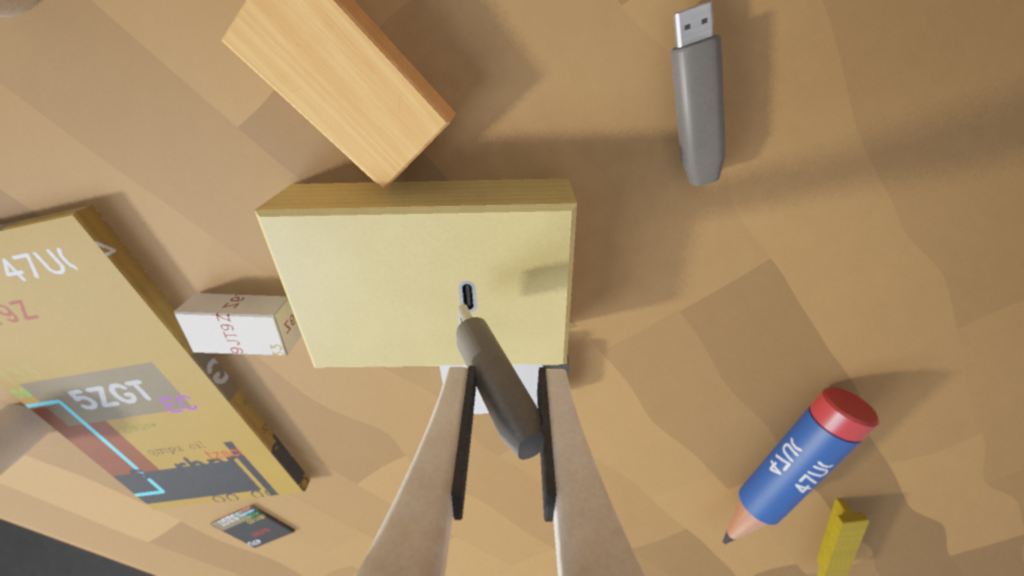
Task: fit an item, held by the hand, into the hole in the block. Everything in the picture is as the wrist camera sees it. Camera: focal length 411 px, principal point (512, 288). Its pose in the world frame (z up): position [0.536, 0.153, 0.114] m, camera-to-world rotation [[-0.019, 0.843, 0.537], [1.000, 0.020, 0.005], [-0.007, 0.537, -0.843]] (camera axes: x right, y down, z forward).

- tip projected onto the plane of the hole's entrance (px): (465, 299)
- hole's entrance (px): (467, 297)
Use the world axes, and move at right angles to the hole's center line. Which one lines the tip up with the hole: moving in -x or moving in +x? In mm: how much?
0.7 mm -x
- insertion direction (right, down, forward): [0.01, -0.54, 0.84]
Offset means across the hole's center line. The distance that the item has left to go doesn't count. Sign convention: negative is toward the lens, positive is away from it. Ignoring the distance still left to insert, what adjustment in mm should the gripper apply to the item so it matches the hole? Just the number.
-0.8
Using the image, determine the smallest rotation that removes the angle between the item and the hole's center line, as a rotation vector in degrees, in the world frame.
[24, -2, 0]
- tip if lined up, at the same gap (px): (464, 314)
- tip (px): (462, 316)
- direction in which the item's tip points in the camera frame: [-0.40, -0.53, 0.75]
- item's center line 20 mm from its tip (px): (490, 369)
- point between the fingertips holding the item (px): (506, 378)
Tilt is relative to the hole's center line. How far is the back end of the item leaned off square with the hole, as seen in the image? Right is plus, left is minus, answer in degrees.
24°
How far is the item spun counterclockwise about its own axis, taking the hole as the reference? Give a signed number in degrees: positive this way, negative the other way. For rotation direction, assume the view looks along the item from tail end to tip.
-3
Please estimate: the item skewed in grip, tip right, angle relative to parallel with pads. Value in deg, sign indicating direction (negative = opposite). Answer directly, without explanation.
-24
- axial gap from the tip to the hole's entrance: 8.1 mm
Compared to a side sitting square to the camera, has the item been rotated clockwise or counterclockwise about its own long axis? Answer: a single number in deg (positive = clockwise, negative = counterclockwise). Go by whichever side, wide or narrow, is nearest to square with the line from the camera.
+19
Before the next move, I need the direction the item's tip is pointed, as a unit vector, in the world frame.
[-0.04, -0.41, -0.91]
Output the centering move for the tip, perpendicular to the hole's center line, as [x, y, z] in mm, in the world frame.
[-0.7, 0.7, 0.0]
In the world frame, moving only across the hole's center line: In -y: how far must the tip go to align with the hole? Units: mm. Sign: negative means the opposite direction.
-0.7
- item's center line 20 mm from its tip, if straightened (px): (452, 372)
